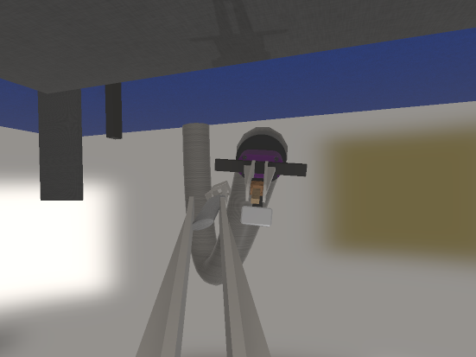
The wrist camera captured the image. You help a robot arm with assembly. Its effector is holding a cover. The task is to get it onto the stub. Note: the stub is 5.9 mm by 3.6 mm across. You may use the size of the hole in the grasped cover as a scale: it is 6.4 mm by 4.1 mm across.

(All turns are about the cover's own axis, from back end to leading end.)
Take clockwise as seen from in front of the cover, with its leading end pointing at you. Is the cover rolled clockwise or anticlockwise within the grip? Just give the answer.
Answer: Clockwise
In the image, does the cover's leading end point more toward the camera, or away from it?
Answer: Away
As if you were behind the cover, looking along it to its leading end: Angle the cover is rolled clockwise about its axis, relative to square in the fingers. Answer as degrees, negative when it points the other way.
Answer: -24
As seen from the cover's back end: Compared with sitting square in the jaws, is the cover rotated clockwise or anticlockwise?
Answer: Anticlockwise
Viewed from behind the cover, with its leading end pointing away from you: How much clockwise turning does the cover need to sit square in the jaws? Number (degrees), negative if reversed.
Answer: +24
